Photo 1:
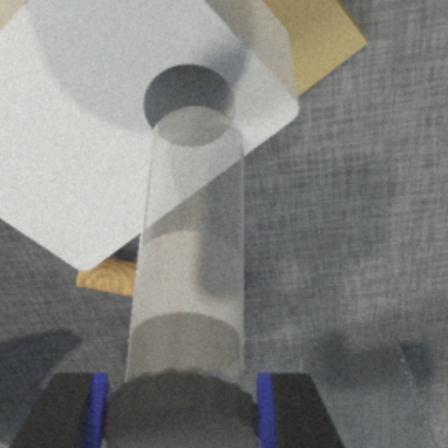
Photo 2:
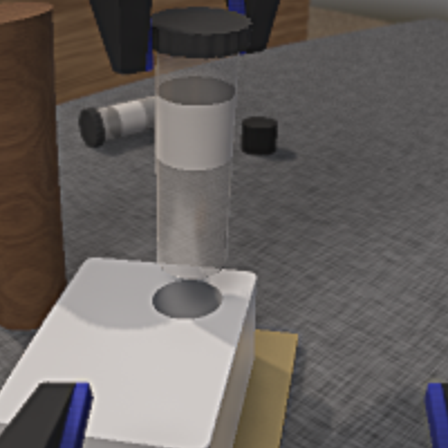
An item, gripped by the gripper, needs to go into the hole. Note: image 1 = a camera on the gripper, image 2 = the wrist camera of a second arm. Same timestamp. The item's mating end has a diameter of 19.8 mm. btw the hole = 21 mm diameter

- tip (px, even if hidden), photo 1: (197, 141)
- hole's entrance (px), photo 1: (189, 107)
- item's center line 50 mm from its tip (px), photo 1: (187, 334)
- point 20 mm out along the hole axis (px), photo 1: (187, 162)
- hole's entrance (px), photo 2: (187, 298)
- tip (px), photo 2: (192, 260)
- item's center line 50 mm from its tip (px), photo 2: (196, 98)
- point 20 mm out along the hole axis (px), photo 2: (185, 239)
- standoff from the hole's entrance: 12.5 mm
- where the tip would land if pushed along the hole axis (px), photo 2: (193, 297)
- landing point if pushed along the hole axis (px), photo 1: (198, 108)

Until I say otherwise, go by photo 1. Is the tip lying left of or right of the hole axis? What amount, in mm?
right, 2.0 mm

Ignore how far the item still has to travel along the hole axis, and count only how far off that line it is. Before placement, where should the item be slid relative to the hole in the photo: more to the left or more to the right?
It should be slid more to the left.

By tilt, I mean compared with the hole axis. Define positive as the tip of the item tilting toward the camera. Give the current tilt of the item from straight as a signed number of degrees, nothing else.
5

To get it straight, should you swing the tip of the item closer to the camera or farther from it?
farther

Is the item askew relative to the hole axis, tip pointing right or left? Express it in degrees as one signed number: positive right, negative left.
1

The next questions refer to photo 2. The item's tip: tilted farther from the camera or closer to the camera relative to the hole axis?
farther
